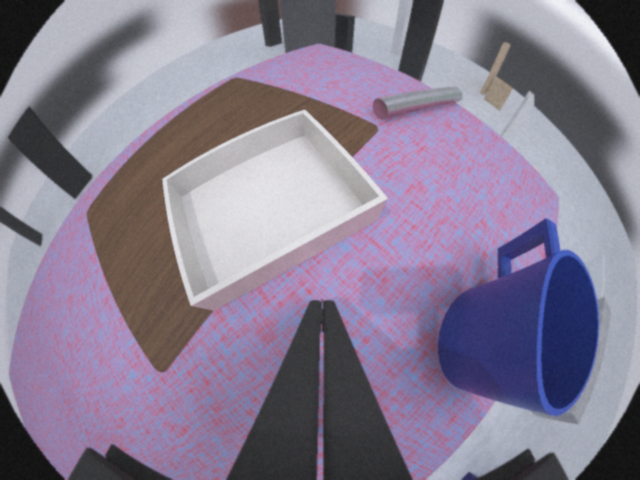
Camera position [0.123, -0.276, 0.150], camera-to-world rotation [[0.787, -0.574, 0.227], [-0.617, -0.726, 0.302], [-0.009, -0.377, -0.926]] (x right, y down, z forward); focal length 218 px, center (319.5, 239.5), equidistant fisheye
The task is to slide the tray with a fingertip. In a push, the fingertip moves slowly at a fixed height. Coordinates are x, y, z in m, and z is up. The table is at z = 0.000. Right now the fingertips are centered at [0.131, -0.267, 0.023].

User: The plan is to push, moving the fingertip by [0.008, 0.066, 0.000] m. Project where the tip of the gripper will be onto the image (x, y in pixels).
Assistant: [270, 216]

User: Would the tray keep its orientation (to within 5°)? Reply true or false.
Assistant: true
